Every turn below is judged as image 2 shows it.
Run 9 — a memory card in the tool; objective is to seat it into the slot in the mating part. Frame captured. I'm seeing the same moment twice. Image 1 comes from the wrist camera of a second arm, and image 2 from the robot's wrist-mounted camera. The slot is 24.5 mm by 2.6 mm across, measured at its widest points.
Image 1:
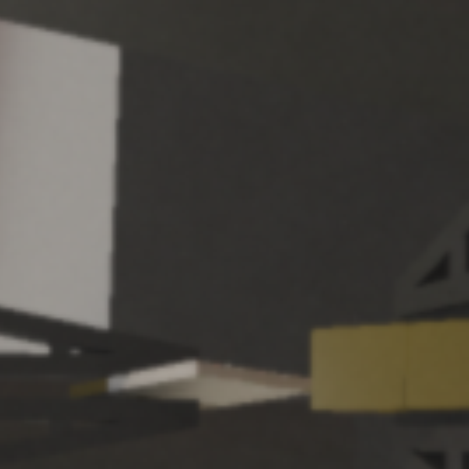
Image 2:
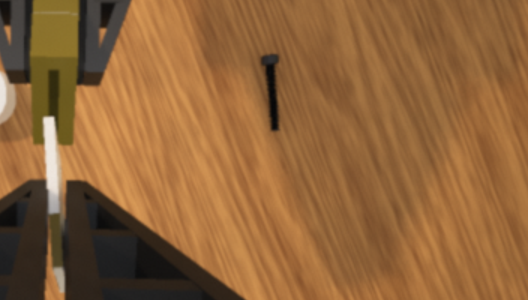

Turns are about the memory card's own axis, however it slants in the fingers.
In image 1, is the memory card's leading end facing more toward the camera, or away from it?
toward
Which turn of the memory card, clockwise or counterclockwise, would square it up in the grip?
clockwise
